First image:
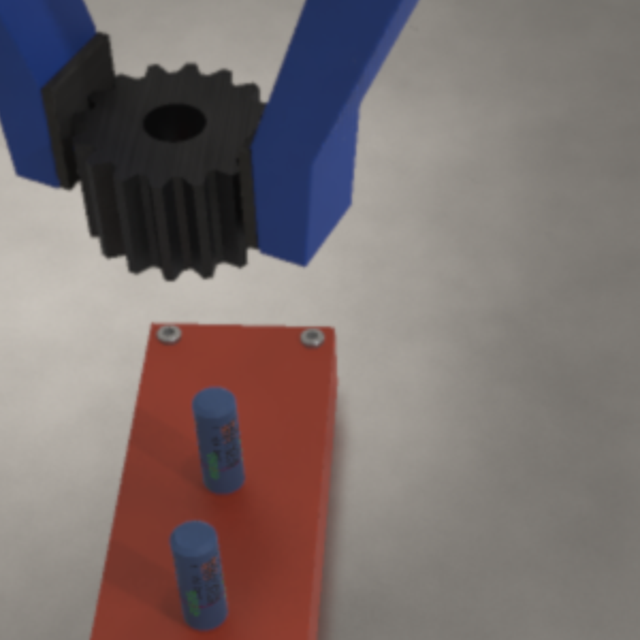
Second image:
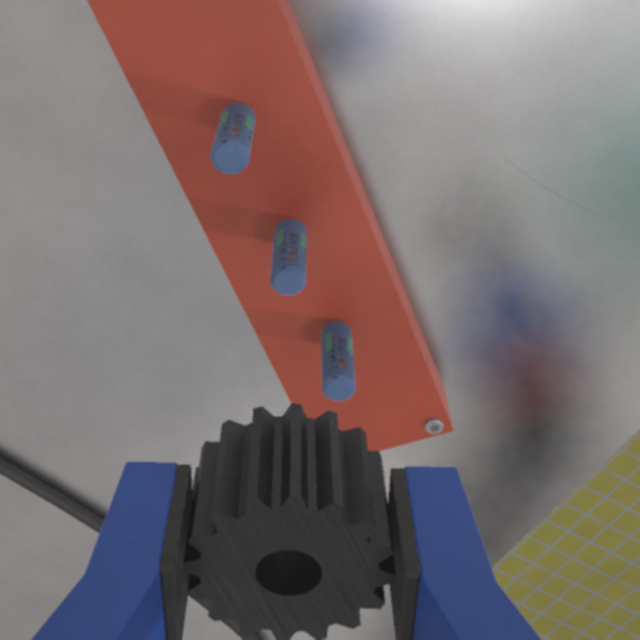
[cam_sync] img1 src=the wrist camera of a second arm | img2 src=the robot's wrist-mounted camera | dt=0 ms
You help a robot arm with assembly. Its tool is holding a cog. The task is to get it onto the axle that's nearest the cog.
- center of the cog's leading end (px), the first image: x=186, y=216
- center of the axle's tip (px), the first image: x=192, y=535
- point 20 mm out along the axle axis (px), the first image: x=182, y=471
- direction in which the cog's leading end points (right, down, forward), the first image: [-0.04, 0.63, 0.77]
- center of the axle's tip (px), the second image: x=287, y=282
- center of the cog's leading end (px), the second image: x=289, y=476
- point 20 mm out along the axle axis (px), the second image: x=285, y=327
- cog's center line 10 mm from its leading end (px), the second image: x=289, y=521
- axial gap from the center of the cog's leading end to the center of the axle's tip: 78.1 mm
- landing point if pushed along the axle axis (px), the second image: x=297, y=251
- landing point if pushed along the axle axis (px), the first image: x=225, y=505
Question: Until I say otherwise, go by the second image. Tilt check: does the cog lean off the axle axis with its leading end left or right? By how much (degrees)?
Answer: 1° left
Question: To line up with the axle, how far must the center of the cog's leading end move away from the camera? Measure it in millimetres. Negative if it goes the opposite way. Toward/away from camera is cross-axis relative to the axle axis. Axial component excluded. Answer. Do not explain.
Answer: +10.1
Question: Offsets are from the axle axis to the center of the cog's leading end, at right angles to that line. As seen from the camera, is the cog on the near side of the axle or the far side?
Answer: near
